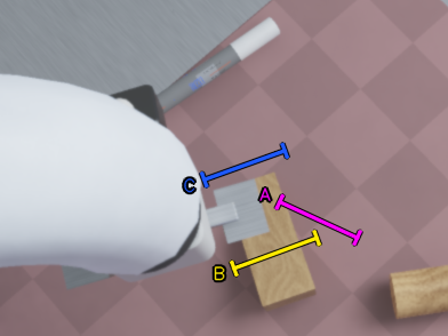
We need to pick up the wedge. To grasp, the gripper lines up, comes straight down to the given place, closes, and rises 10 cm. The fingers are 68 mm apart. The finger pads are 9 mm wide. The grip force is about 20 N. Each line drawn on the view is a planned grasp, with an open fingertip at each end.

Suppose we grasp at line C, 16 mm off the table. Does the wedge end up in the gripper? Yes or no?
No
